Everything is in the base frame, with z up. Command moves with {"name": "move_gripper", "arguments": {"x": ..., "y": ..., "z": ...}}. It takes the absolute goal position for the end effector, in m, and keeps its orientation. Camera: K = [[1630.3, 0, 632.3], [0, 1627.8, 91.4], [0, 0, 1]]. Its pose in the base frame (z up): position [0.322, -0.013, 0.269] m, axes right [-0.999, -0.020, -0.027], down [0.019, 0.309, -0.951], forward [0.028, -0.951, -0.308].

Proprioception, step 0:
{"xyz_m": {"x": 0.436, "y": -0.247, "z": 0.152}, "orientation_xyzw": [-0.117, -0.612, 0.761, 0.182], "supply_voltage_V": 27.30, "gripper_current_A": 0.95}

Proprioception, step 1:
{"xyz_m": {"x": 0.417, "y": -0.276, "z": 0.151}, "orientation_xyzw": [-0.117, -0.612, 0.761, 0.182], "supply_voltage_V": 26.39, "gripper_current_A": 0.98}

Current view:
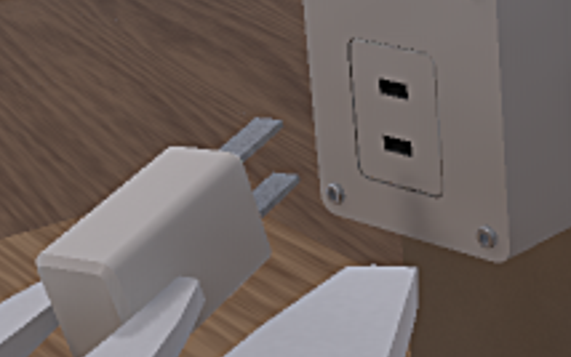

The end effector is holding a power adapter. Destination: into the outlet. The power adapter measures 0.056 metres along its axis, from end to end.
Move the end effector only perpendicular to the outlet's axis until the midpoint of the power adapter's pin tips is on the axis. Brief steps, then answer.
Now at {"x": 0.417, "y": -0.276, "z": 0.151}
Move by {"x": -0.001, "y": 0.001, "z": -0.002}
x: 0.417 - 0.001 = 0.416
y: -0.276 + 0.001 = -0.275
z: 0.151 - 0.002 = 0.149
Final answer: {"name": "move_gripper", "arguments": {"x": 0.416, "y": -0.275, "z": 0.149}}
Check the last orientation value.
[-0.117, -0.612, 0.761, 0.182]
